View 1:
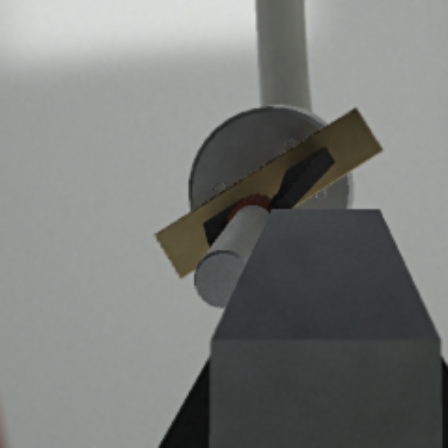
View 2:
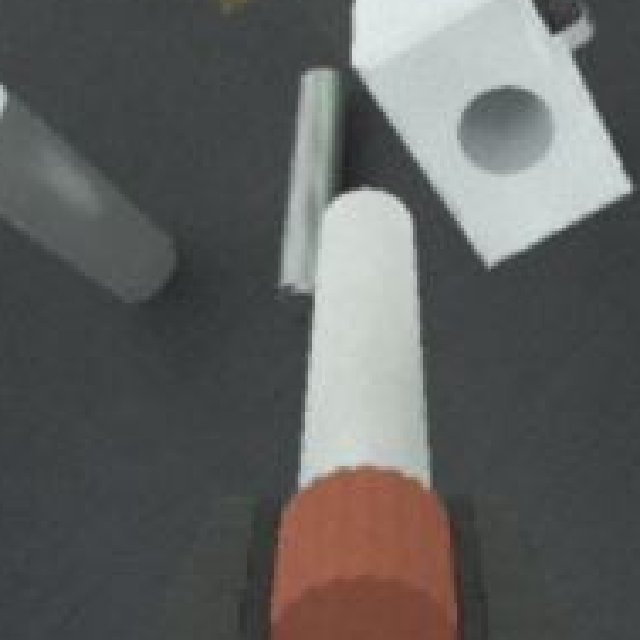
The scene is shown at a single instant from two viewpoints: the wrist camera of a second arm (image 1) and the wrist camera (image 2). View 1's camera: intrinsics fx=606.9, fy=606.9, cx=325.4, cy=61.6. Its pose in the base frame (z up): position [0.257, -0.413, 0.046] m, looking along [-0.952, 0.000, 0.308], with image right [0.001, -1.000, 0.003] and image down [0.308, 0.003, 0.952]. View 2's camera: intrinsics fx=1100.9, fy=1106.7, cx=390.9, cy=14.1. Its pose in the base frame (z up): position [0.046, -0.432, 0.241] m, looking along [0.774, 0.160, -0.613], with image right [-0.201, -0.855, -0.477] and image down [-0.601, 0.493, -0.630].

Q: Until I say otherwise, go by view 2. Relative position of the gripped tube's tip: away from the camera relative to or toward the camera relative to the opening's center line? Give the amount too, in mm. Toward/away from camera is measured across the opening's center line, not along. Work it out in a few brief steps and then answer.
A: Tip at [366, 226], opening at [506, 130]
Gap along the axis ≈ 0.1 mm
Pushed straight in, it lands at [366, 226]
Its miss has a component of 79.1 px away from the camera
Scale that way ≈ 6.56 px/mm
Offset = 79.1 / 6.56 = 12.1 mm
Answer: 12.1 mm away
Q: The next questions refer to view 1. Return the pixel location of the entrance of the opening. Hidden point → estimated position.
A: [331, 292]
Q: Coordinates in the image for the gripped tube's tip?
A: [222, 280]
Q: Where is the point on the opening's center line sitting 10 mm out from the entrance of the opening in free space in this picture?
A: [331, 278]
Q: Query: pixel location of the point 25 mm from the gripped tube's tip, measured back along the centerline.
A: [238, 250]
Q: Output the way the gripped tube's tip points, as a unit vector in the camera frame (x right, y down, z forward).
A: [0.00, -0.05, -1.00]
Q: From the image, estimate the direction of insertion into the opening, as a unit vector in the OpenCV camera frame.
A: [0.00, -0.05, -1.00]
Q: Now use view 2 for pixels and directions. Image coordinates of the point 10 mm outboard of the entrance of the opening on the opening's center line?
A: [515, 165]
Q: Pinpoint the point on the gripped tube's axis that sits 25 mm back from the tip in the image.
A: [366, 337]
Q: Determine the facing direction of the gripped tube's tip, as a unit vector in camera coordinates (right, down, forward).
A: [-0.02, -0.34, 0.94]
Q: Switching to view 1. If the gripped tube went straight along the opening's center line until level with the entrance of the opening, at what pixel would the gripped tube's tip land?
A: [222, 280]
